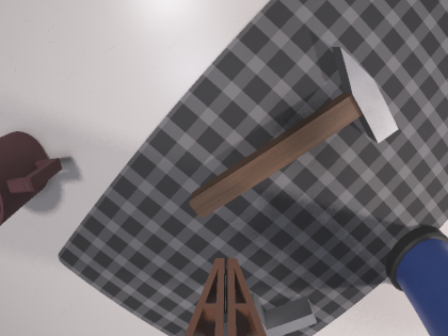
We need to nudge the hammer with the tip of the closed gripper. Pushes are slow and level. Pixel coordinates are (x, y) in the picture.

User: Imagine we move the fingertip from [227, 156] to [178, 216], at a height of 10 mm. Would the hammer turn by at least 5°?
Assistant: No
